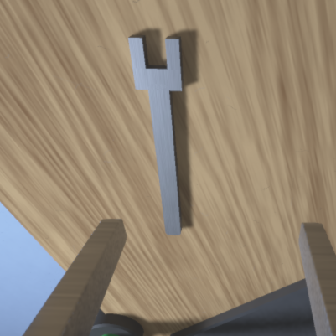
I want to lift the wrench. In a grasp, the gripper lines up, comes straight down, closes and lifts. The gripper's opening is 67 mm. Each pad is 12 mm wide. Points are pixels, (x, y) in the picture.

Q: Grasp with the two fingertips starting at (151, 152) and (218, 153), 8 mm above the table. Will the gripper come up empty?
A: No.
